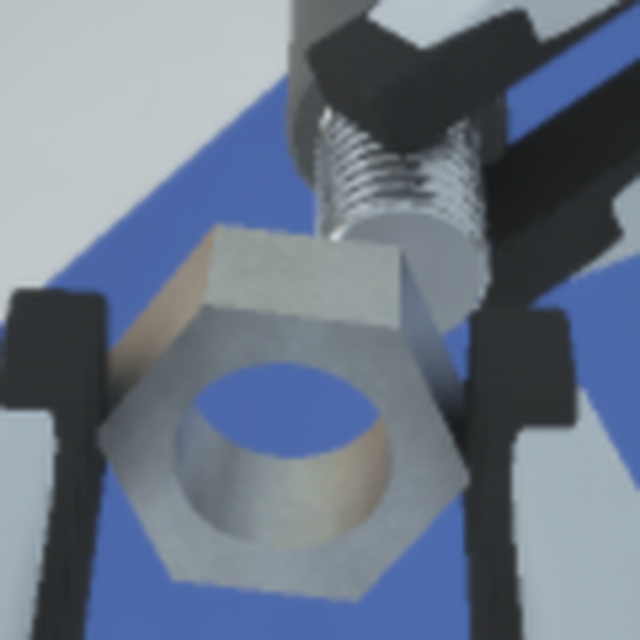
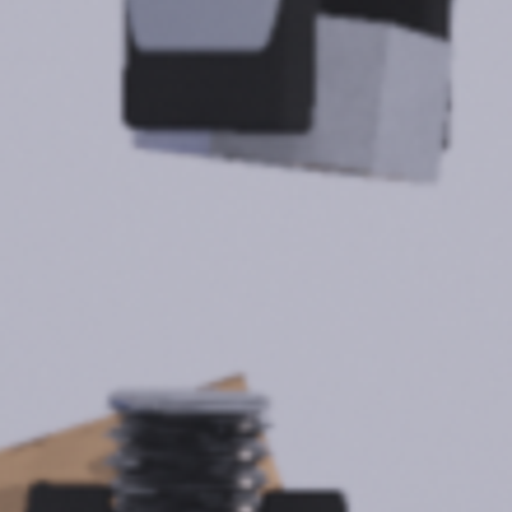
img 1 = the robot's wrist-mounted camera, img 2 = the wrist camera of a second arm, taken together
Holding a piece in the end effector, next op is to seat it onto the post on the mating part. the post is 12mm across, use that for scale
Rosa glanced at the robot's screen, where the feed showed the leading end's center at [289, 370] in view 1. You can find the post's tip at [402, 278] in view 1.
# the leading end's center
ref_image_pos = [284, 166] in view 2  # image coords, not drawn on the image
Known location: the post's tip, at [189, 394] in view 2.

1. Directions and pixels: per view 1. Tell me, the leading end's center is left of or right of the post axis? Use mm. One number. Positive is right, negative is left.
-7
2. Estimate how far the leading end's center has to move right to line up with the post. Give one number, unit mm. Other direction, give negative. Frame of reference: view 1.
7
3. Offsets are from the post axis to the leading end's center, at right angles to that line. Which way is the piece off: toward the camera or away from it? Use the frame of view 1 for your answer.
Toward the camera, 4 mm.
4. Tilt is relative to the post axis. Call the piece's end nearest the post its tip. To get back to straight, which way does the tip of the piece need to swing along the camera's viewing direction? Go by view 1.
Toward the camera
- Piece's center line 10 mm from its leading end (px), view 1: [282, 456]
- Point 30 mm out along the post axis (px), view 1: [411, 561]
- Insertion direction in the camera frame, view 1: [-0.01, -0.44, 0.90]
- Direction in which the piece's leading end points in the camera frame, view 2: [-0.12, 0.99, -0.03]
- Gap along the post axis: 16 mm
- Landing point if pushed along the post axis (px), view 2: [278, 391]
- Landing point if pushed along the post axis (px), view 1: [294, 231]
